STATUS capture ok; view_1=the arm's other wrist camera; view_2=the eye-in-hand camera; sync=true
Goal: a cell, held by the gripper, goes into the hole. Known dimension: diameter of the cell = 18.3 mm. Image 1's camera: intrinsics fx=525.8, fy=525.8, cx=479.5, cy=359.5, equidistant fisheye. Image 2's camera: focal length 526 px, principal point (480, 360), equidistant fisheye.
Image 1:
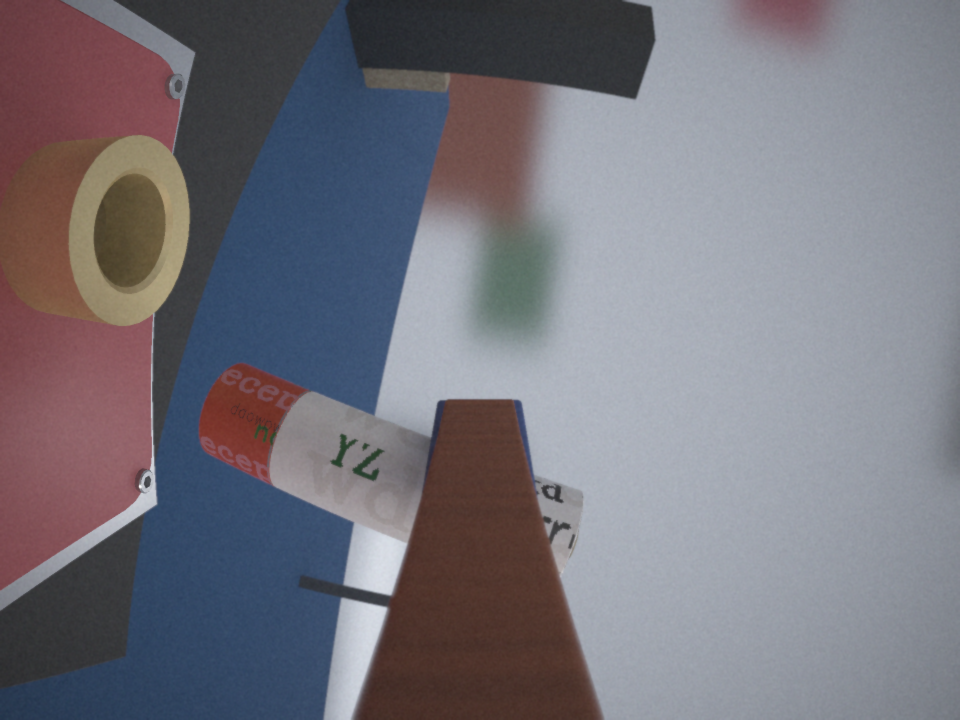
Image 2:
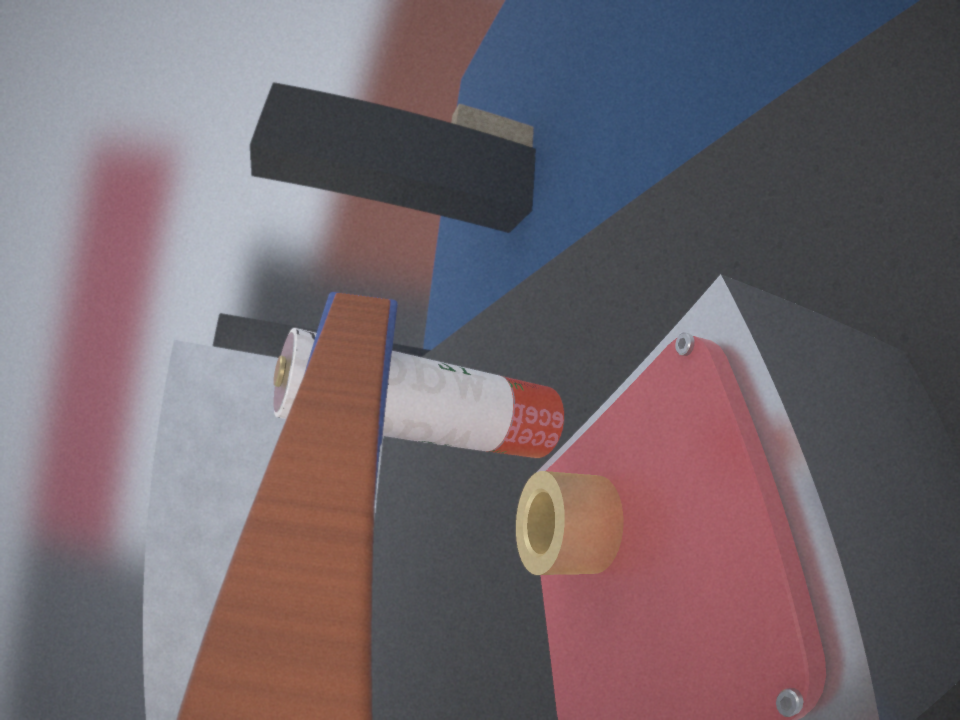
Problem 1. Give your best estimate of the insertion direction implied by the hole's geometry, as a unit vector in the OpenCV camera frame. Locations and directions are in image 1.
[-0.99, -0.15, 0.04]
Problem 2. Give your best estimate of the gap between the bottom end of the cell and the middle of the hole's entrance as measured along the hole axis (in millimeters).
12.2 mm
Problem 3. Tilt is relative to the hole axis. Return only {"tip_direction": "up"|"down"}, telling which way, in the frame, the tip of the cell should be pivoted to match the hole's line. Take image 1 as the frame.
{"tip_direction": "down"}
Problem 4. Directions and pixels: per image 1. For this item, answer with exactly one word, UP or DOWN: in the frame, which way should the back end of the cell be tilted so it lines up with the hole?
UP
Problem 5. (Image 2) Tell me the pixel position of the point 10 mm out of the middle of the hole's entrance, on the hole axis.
(507, 521)
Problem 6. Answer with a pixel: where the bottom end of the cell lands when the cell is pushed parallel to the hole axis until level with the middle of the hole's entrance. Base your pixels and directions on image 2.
(582, 427)
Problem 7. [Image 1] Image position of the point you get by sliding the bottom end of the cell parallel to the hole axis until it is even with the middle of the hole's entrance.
(176, 397)
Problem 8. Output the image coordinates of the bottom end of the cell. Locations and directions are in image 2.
(541, 422)
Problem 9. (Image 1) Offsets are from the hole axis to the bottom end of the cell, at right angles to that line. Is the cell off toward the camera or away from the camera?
away from the camera
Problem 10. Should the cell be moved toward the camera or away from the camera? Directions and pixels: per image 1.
toward the camera
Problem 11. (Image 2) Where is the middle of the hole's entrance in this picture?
(538, 522)
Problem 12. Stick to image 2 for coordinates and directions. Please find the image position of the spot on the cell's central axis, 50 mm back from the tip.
(352, 386)
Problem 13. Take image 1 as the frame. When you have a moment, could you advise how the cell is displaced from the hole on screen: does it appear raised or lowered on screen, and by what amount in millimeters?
Lowered, 27.8 mm
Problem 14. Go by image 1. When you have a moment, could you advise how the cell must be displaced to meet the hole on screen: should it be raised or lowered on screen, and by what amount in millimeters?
Raised, 27.8 mm
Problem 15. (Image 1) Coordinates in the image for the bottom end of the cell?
(227, 408)
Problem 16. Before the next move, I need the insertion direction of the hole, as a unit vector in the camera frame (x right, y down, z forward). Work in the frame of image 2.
[0.93, 0.16, 0.32]
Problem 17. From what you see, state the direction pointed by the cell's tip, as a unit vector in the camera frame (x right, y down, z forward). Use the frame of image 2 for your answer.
[0.85, 0.21, 0.49]
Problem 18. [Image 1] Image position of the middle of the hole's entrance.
(136, 230)
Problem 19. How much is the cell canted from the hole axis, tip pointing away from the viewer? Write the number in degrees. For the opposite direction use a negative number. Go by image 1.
3
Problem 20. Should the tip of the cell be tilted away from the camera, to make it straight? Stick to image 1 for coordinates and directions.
No
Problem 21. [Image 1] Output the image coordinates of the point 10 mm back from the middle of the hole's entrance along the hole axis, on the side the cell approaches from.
(182, 233)
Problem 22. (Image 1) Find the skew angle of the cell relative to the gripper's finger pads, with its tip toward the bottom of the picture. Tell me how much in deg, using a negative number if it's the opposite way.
-16
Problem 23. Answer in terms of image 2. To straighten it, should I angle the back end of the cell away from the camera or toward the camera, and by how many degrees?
Away from the camera, 11 degrees
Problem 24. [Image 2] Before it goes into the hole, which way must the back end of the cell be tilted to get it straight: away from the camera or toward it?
The back end must be tilted 11° away from the camera.
